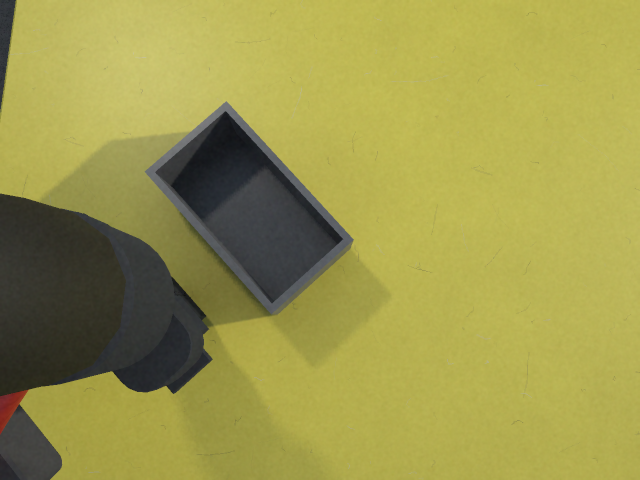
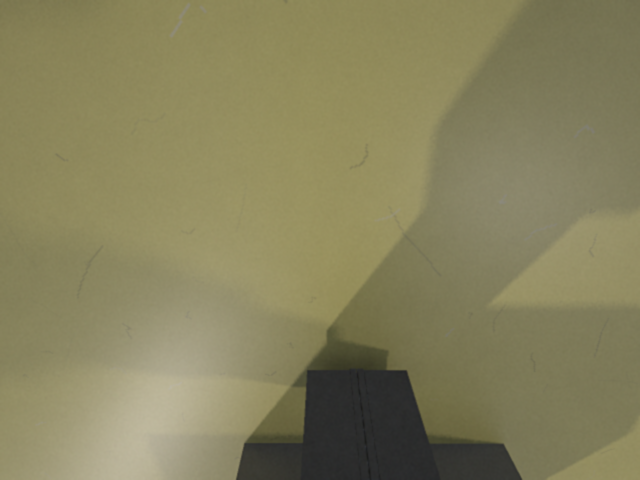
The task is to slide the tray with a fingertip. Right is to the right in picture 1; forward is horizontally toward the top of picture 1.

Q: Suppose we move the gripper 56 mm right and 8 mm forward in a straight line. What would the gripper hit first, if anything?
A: The tray
